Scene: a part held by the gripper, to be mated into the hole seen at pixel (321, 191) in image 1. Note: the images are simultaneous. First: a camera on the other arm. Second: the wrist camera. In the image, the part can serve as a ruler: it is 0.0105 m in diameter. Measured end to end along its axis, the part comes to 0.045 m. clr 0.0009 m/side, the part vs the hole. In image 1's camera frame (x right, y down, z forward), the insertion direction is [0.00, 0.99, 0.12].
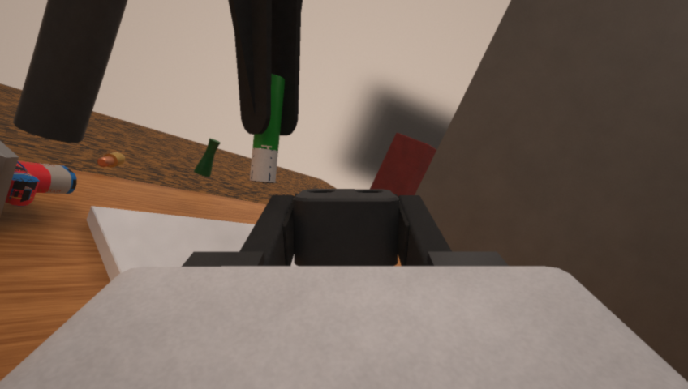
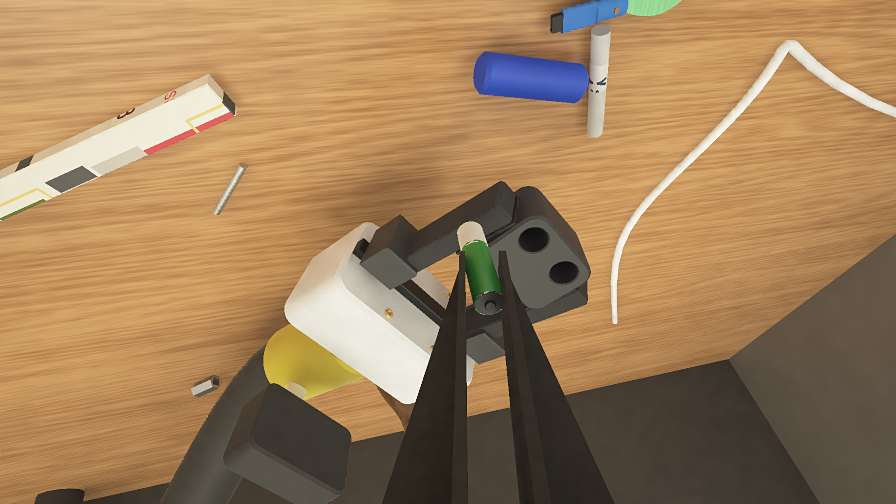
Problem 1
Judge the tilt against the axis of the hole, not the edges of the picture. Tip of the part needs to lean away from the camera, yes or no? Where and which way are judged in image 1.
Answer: Yes

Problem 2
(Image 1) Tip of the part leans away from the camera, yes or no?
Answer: No

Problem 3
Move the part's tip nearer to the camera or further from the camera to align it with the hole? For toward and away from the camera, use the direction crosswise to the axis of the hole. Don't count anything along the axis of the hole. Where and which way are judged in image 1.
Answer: Further

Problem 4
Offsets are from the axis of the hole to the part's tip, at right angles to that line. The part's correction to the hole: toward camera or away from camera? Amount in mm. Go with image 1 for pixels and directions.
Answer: Away from camera, 11.8 mm.

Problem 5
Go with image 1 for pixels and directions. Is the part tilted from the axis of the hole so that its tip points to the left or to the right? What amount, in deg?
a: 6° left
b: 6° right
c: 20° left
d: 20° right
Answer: a

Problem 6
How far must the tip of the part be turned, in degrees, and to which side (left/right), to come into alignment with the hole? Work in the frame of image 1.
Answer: 6 degrees, right

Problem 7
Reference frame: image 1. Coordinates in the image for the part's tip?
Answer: (262, 182)

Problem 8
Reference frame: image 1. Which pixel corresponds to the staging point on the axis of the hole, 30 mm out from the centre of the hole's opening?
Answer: (320, 126)

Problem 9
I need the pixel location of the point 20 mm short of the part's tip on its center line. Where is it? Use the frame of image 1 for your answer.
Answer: (266, 134)

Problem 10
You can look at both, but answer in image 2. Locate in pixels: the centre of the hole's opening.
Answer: (533, 240)

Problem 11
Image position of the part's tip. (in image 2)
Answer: (469, 232)

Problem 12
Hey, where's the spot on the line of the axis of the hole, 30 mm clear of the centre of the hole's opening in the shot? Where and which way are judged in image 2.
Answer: (544, 284)

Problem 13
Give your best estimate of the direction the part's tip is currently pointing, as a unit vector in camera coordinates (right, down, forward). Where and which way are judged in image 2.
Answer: [-0.11, -0.57, 0.82]

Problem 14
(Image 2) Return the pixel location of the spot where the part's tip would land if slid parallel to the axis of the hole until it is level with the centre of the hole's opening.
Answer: (469, 225)

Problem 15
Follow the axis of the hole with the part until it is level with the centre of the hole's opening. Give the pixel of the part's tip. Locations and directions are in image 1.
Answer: (262, 195)
